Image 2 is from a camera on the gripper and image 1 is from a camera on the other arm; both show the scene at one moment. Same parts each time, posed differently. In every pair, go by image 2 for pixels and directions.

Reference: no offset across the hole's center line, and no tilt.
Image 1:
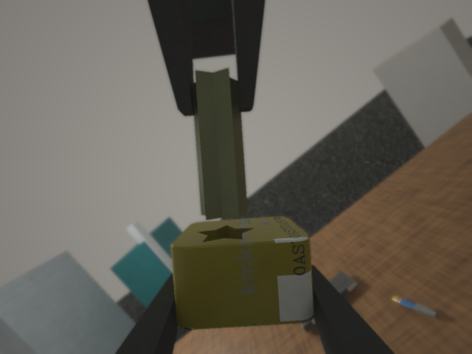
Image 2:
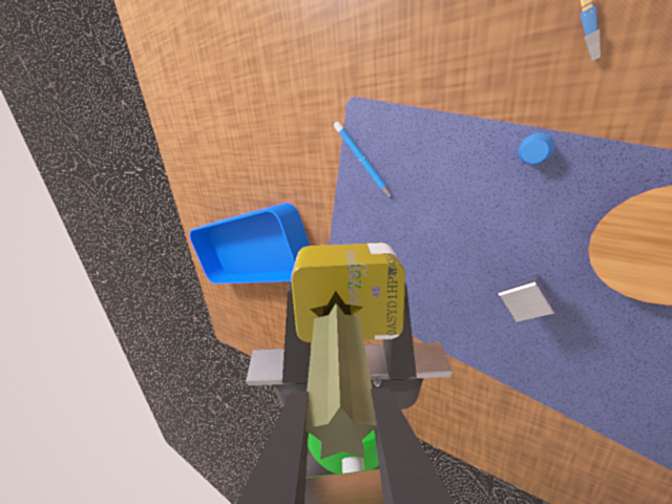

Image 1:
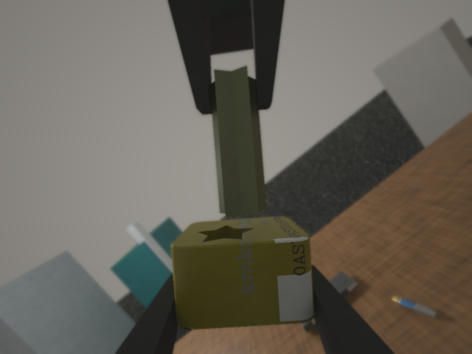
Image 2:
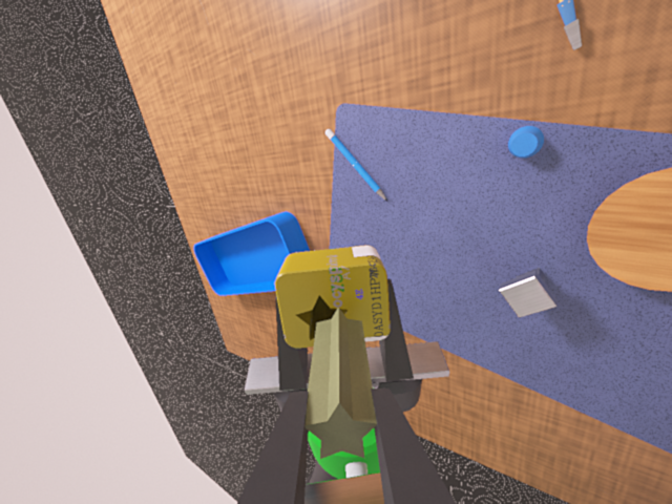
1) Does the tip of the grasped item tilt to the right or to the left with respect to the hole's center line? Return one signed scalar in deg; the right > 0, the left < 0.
0.8
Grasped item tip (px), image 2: [339, 328]

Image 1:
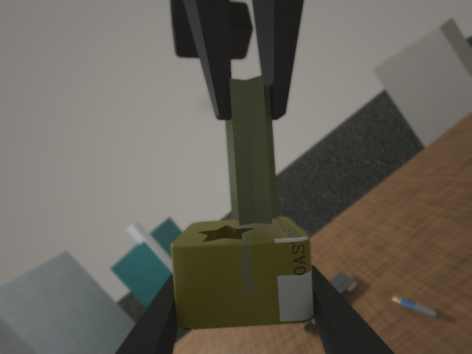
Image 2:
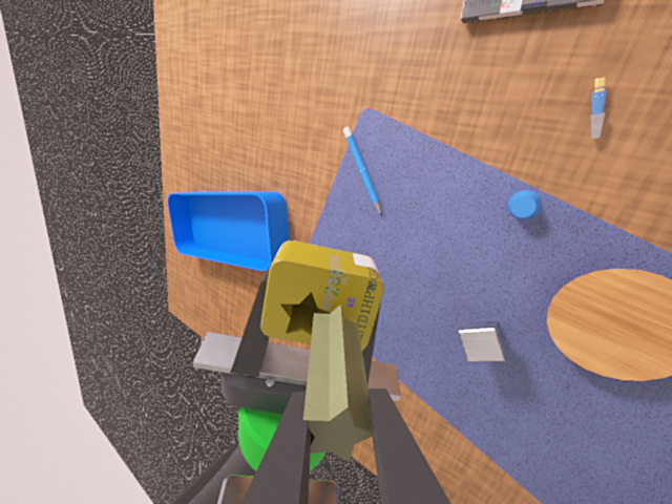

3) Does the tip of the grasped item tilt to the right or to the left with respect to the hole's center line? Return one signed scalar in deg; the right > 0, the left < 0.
0.0
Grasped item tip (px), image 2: [333, 325]

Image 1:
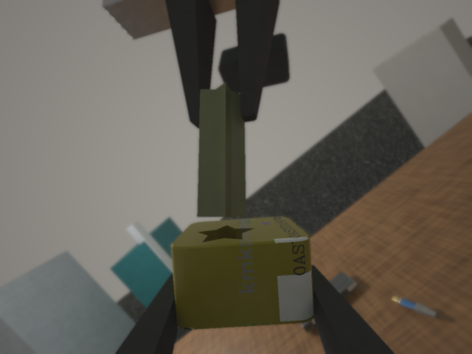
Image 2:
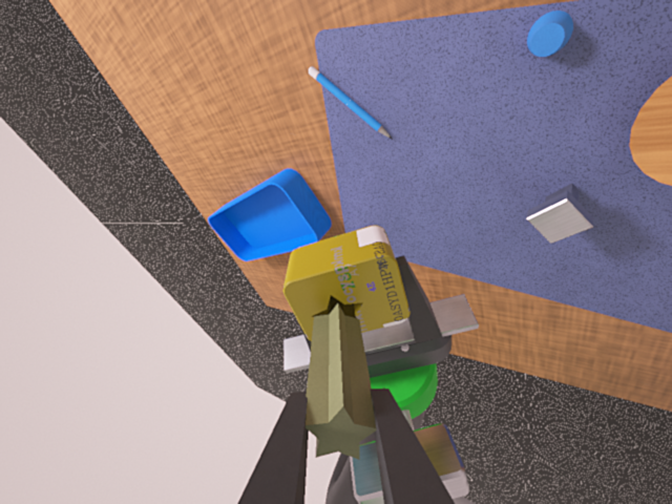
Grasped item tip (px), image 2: [336, 324]

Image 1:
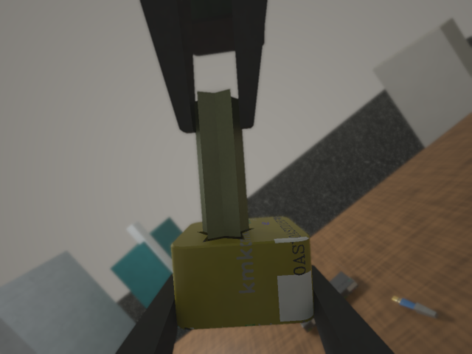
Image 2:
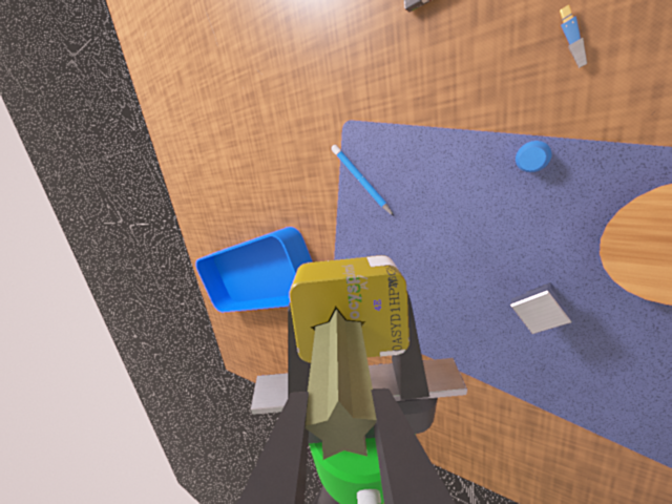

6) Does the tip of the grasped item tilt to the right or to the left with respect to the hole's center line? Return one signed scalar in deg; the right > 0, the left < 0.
0.1
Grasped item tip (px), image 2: [338, 331]

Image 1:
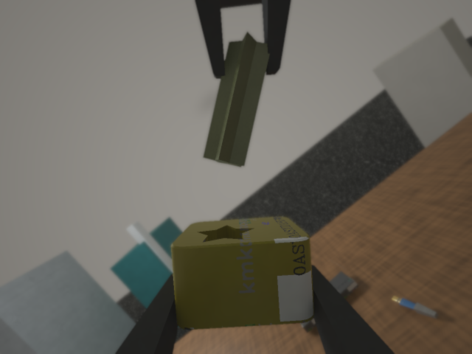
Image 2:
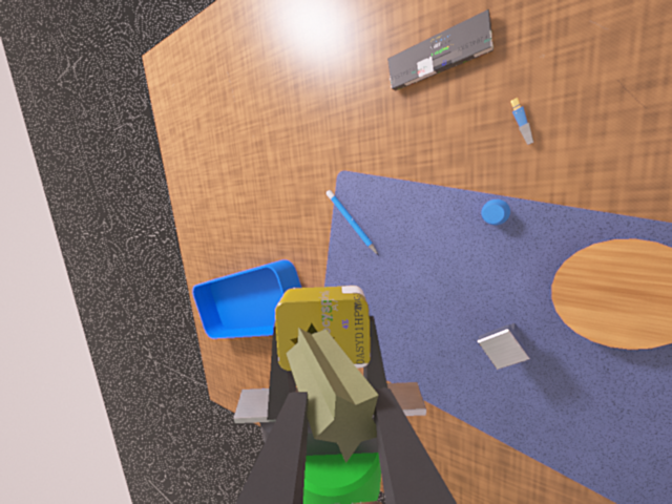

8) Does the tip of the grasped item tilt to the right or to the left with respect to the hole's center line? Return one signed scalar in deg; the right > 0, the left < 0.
-15.9
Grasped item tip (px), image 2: [309, 347]
